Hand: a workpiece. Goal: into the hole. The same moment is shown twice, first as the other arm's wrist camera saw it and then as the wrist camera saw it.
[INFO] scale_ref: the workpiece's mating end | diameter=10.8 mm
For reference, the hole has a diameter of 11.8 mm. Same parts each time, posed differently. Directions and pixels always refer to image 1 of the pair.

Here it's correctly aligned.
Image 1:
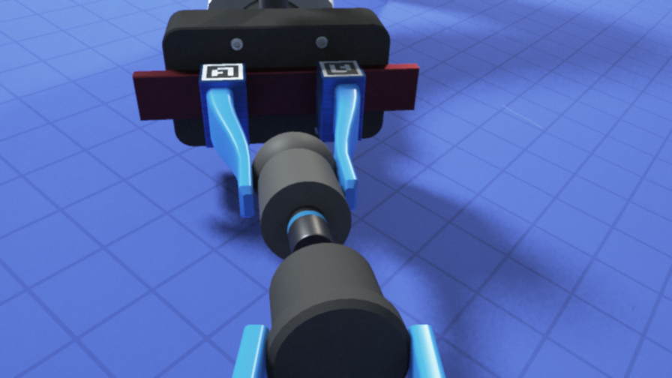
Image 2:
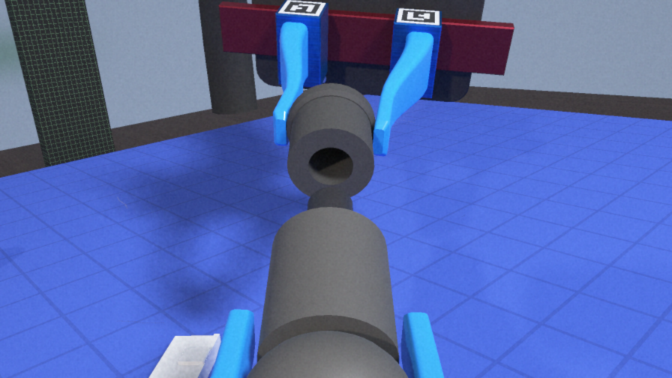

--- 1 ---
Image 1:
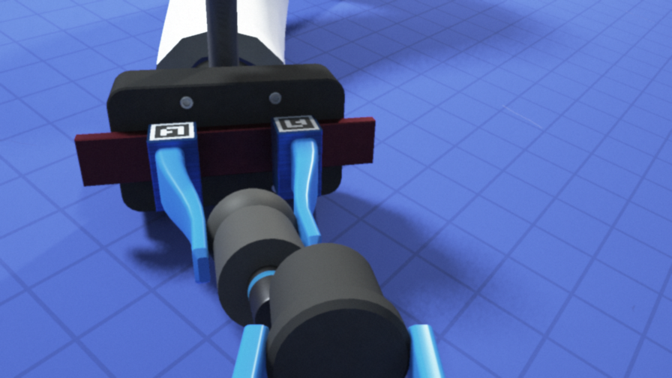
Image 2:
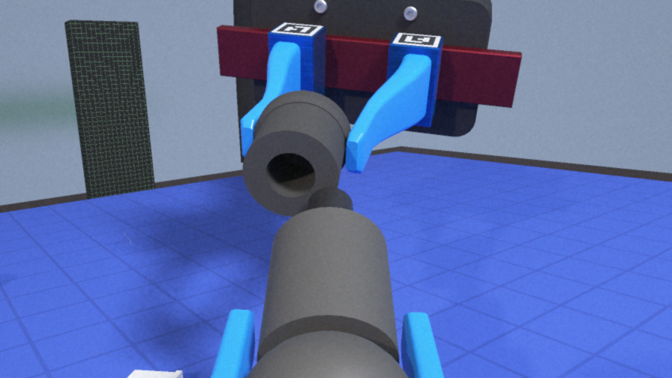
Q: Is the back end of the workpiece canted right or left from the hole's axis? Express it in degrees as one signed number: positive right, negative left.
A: -6

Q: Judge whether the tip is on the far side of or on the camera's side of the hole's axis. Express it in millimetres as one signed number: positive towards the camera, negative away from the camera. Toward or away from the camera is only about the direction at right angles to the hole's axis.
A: -5.4

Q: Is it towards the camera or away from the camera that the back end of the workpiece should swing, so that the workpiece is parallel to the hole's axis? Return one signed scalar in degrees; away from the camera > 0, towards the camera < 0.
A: -6
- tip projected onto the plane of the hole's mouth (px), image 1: (279, 320)
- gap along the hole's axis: 0.9 mm

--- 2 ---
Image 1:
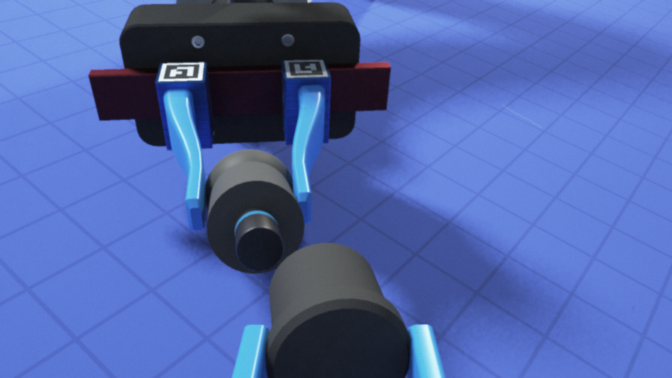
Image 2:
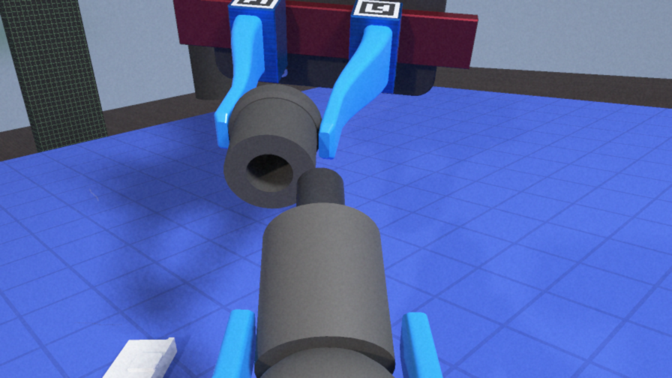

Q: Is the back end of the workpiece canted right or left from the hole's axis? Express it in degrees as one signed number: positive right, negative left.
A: -3

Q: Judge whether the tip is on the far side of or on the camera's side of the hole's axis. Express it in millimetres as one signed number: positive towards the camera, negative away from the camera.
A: 6.6

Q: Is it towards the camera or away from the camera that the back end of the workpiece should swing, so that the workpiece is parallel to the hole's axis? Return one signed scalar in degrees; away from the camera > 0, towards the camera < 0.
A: -9
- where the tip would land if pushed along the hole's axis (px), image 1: (261, 273)
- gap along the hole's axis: 10.6 mm
